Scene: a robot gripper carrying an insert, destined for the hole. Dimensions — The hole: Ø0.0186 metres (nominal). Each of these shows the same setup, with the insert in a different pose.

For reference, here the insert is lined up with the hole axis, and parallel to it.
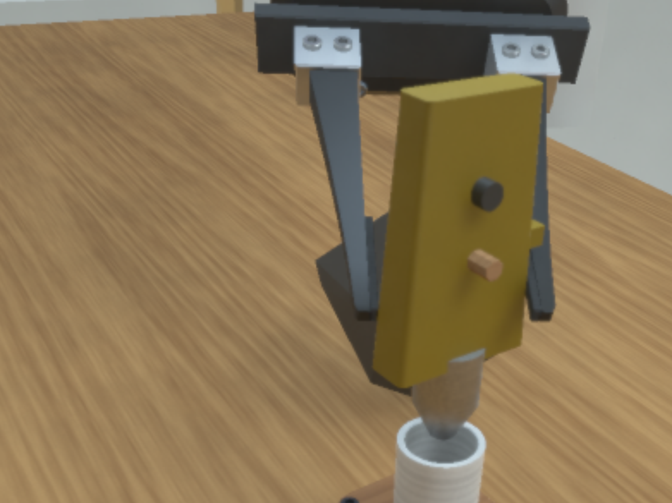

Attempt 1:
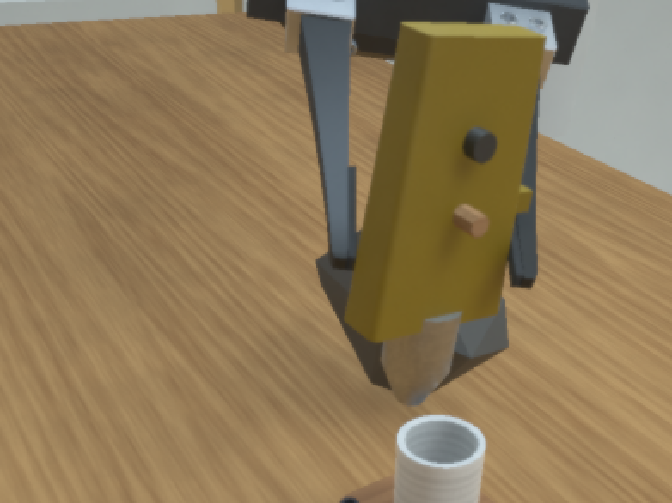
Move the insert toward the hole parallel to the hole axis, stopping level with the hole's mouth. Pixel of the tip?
[406, 441]

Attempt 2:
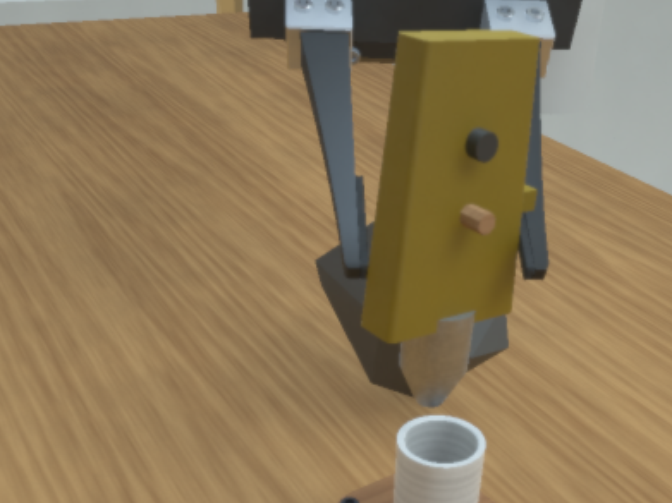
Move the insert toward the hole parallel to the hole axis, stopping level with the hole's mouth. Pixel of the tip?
[426, 435]

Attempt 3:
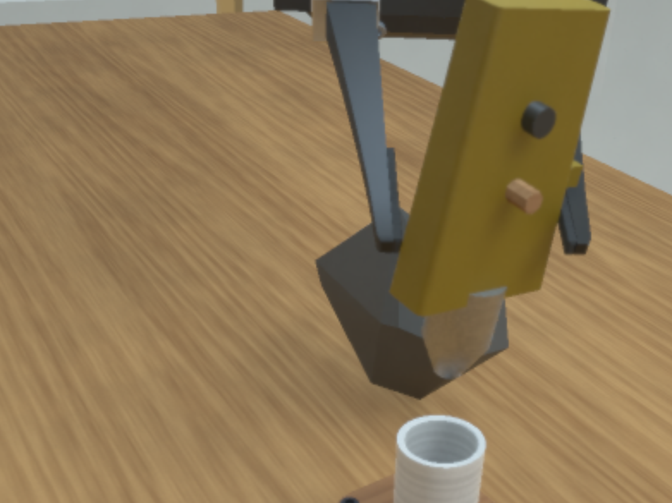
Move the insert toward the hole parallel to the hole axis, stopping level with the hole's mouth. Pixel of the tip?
[441, 435]

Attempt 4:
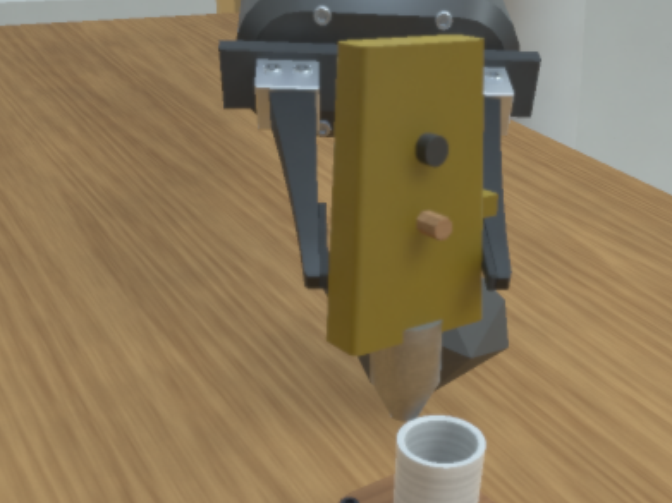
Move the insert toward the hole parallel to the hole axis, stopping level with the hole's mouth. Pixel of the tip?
[402, 446]

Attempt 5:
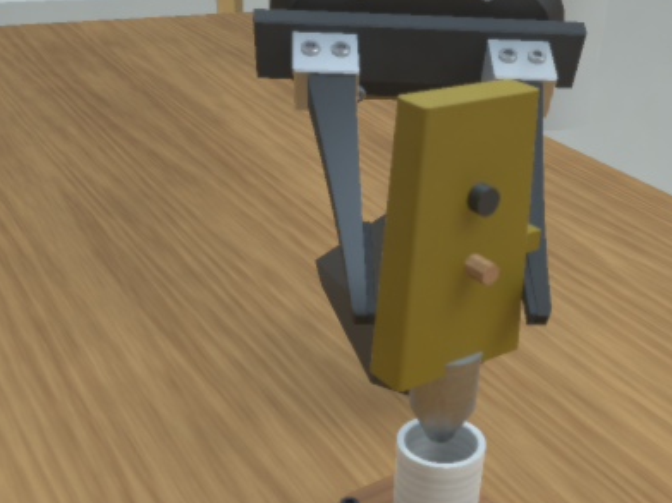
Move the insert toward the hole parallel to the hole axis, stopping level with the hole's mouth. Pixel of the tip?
[439, 438]

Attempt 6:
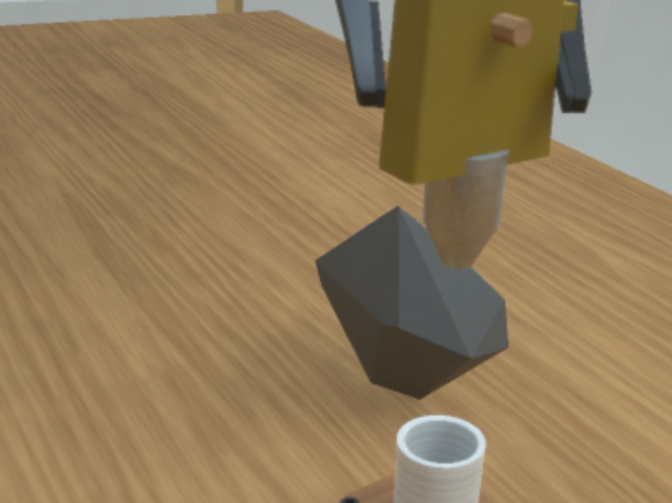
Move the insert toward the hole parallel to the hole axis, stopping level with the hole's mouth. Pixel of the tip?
[440, 441]

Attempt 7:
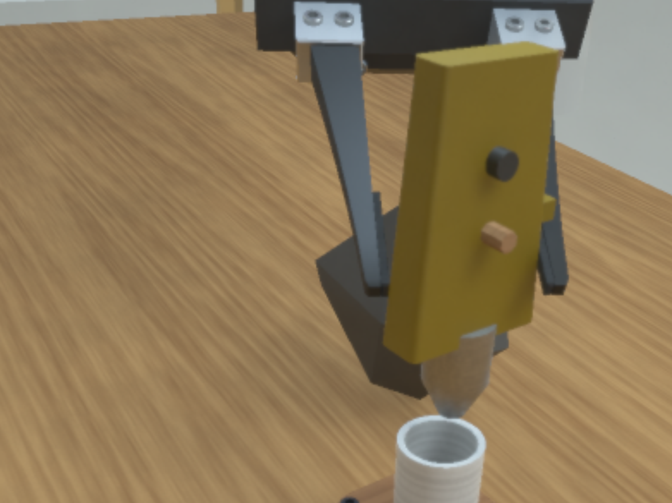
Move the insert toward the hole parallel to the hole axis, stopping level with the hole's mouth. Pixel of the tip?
[448, 439]
